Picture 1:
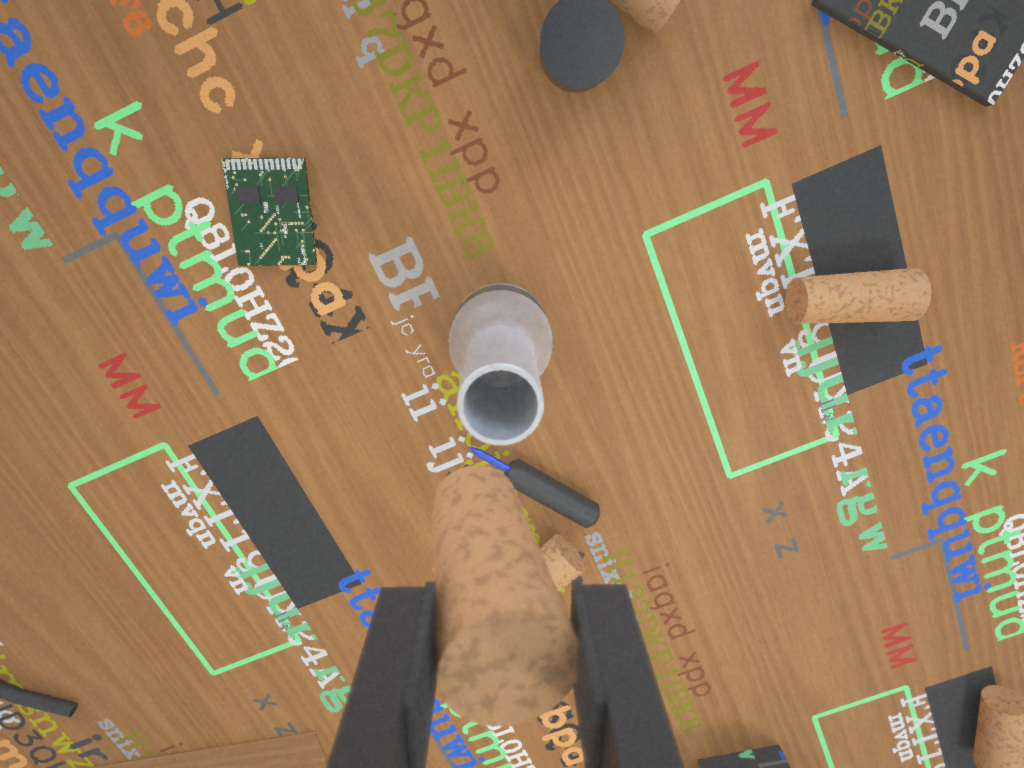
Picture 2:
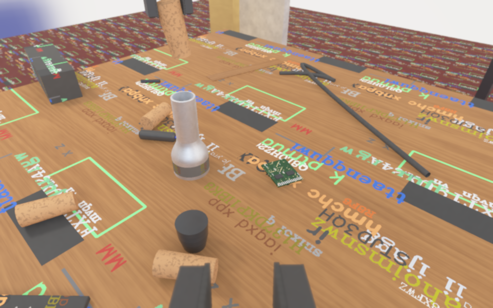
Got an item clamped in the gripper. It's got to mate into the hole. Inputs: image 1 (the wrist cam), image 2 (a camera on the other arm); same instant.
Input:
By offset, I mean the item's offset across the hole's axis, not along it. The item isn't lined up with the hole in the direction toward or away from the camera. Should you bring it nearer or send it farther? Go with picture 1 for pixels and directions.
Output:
Nearer
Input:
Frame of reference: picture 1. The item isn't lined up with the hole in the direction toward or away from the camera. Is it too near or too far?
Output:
Too far
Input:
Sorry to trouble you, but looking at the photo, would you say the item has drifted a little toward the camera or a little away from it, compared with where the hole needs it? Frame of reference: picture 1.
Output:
away
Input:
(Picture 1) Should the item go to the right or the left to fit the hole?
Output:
It should go to the right.
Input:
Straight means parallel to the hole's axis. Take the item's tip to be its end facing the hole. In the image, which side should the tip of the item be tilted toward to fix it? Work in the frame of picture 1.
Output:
Right
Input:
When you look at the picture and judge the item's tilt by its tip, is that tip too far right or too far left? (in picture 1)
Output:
The tip is too far left.
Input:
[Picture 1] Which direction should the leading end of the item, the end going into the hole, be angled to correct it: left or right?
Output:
right
